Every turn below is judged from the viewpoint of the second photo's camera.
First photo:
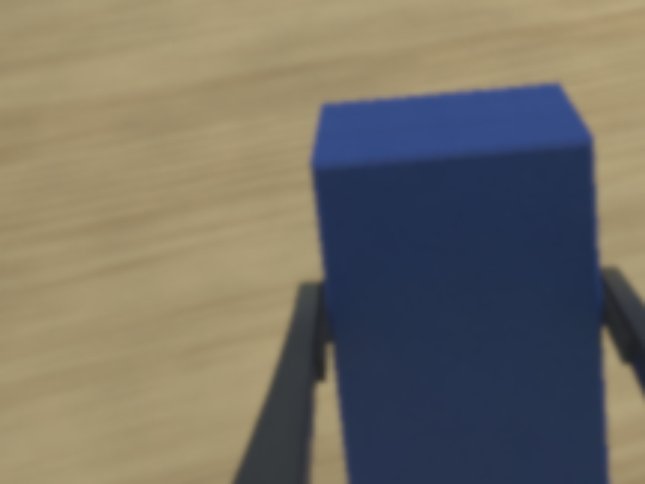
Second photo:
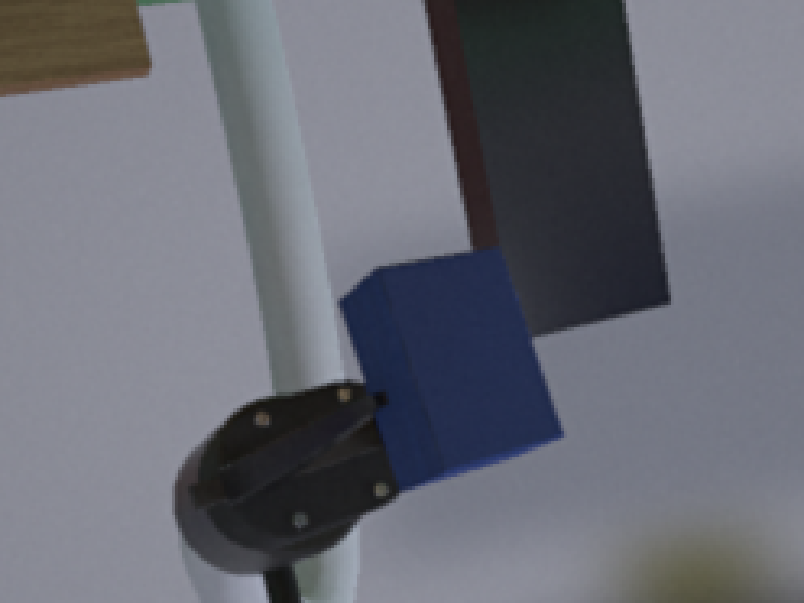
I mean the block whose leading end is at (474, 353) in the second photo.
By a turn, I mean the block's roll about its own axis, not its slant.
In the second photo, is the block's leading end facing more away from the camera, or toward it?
toward
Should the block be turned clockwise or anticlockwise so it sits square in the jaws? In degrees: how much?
anticlockwise, 3°
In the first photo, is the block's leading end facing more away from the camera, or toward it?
away
